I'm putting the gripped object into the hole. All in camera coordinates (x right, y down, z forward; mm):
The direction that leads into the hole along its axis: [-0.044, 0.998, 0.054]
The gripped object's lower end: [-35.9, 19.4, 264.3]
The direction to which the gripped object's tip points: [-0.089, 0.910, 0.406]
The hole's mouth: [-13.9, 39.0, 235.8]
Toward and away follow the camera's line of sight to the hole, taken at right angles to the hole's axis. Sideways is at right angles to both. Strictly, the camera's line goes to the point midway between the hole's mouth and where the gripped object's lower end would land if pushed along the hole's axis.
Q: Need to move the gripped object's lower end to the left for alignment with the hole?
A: No
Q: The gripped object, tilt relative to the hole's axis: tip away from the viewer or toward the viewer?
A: Away
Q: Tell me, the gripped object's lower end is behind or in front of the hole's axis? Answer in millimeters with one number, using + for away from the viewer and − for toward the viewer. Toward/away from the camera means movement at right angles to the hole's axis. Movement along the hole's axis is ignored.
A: 31.5
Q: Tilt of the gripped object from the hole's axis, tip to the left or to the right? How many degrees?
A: 1° left
